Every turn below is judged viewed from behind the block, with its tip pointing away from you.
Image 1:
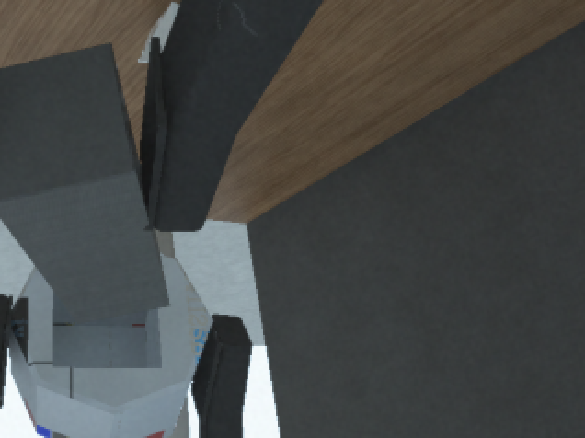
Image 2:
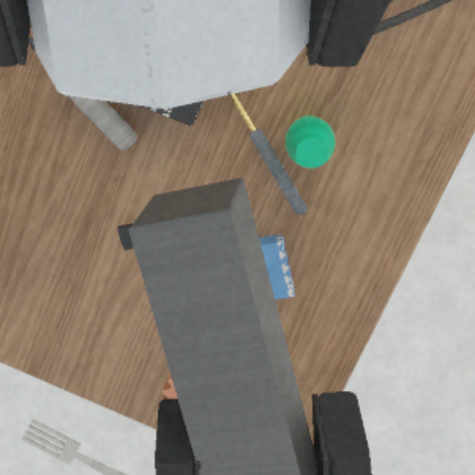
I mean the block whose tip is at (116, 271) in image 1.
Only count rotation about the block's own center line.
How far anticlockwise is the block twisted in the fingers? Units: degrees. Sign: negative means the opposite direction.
8.4
